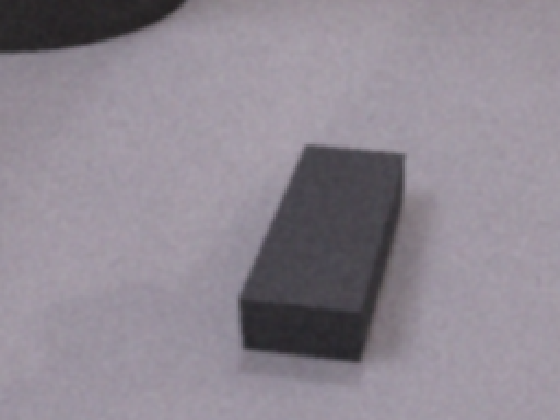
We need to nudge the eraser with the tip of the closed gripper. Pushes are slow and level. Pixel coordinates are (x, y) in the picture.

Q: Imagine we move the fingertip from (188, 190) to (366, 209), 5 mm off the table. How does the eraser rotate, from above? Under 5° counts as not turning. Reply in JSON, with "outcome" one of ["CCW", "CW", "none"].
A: {"outcome": "CW"}
